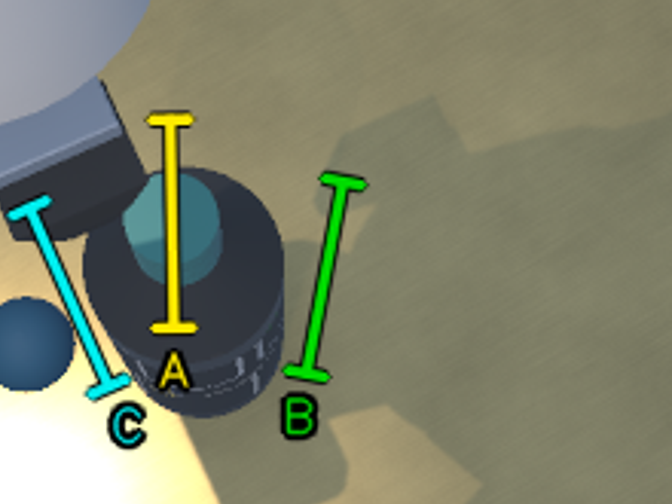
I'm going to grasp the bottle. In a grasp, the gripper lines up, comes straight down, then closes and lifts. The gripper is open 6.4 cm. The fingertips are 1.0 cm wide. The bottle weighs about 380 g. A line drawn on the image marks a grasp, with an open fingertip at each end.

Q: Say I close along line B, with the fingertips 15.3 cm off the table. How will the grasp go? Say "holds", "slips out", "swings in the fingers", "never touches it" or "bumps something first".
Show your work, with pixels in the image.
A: Open fingertips: [306, 373] and [343, 181]
Way in: clear.
Between the pads: nothing. They close 2.2 cm to the side of it.
Answer: never touches it
